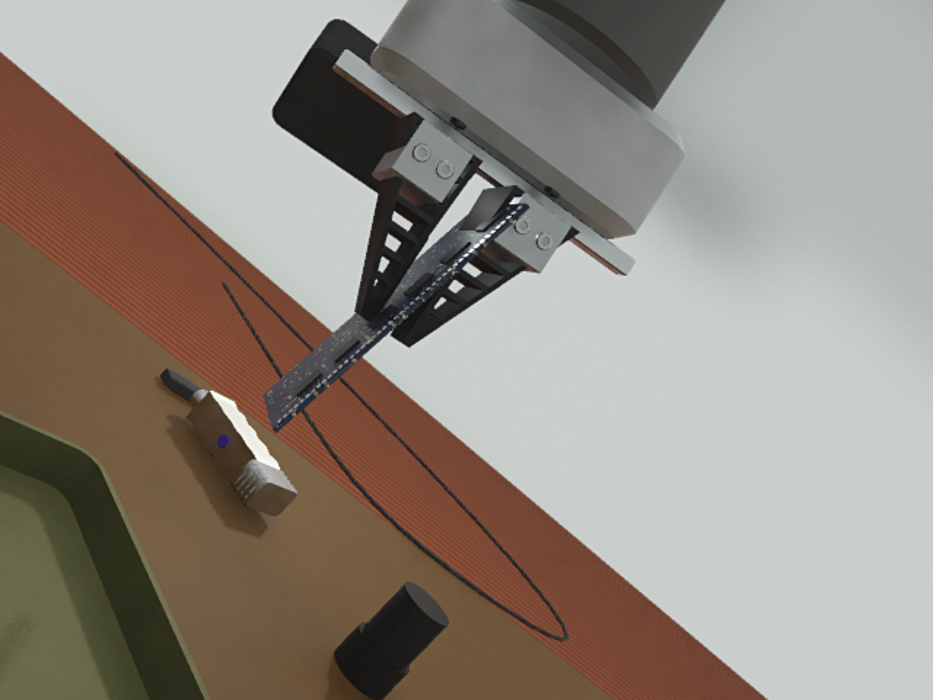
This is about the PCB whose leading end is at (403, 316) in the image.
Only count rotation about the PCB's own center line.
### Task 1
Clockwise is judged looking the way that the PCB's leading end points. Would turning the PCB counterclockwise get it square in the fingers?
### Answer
No

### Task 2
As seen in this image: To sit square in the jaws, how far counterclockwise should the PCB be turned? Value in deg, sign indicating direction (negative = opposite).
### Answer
+15.1

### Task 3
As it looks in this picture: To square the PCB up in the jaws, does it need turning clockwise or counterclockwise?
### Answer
Counterclockwise

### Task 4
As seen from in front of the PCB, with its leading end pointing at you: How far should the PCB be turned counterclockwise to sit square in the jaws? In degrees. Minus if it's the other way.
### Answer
+15.1
